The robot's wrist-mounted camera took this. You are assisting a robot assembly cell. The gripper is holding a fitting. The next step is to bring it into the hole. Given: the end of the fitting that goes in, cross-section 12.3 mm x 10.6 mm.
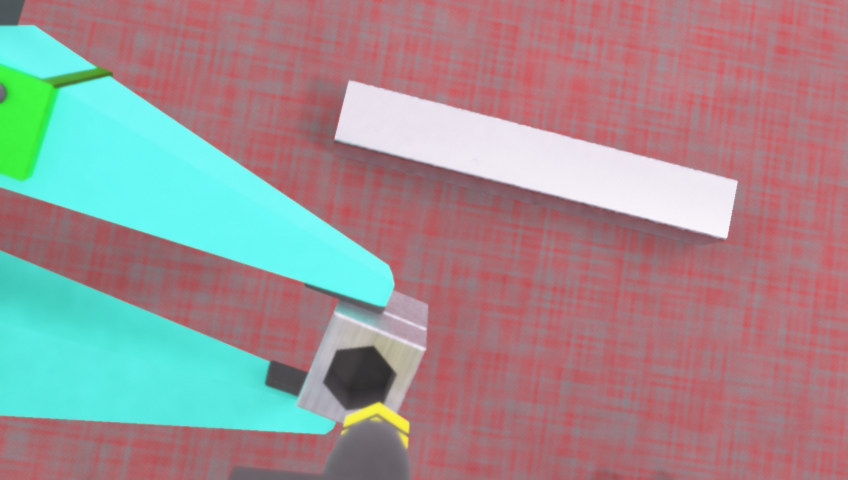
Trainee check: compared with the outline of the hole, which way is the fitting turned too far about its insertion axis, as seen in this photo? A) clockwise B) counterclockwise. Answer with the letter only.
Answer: B
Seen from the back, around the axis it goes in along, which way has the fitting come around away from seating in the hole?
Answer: Counterclockwise
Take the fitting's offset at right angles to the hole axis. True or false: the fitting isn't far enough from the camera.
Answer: False
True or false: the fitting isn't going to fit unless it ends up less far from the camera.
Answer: True
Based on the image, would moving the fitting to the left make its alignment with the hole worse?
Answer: No
